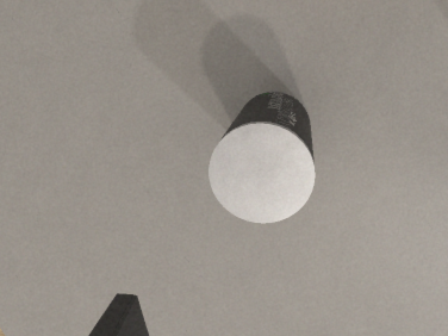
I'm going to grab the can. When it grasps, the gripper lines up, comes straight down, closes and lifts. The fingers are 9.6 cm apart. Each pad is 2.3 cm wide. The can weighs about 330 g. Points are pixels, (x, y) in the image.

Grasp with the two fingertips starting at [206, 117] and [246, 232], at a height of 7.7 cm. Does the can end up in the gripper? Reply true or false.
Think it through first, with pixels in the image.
Way in: clear.
The fingers overlap it by 4.5 cm from their tips.
They meet a corner or a slope.
That's too steep for friction to hold.
Answer: false
